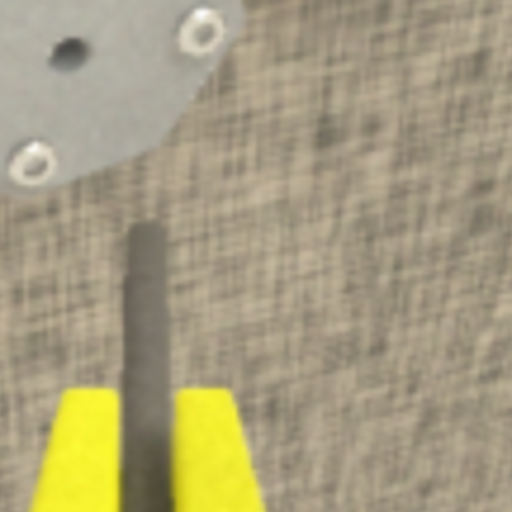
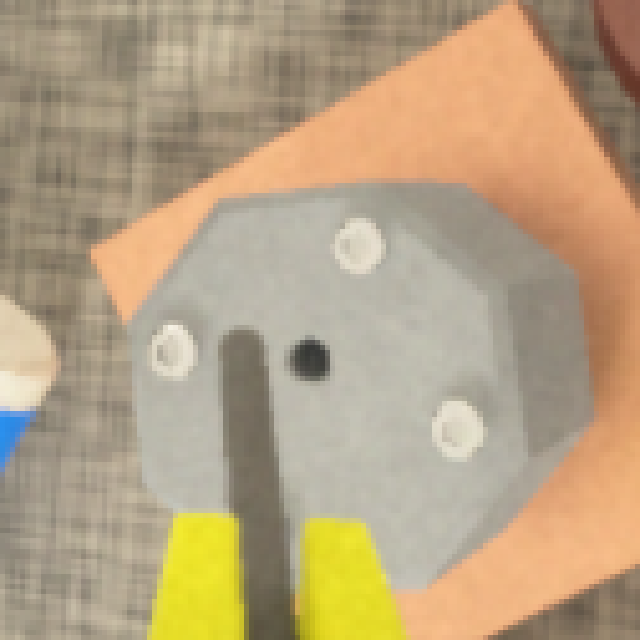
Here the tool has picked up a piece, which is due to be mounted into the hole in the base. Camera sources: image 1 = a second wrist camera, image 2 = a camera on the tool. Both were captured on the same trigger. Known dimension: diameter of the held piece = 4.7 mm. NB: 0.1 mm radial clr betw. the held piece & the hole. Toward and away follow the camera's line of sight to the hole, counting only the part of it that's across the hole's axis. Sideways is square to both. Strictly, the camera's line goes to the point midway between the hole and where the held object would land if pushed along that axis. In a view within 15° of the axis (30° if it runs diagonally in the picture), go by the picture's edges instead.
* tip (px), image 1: (146, 238)
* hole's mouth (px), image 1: (70, 58)
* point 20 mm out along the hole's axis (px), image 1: (132, 155)
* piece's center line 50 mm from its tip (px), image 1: (146, 464)
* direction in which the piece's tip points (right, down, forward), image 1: [0.00, -0.54, 0.84]
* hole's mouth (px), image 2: (309, 360)
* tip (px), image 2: (242, 347)
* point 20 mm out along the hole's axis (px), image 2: (252, 374)
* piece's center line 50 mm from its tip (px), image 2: (263, 602)
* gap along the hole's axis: 29.7 mm
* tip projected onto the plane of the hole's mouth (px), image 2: (328, 329)
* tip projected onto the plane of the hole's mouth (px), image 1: (54, 87)
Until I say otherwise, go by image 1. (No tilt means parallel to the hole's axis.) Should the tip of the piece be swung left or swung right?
It should be swung left.
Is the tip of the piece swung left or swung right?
It's swung right.
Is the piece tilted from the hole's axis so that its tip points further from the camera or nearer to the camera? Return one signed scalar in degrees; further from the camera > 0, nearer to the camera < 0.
25
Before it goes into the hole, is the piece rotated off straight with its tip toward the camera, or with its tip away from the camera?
It's rotated with its tip away from the camera.
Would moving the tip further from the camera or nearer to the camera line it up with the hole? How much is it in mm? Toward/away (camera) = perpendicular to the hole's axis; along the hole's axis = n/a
nearer, 2.4 mm
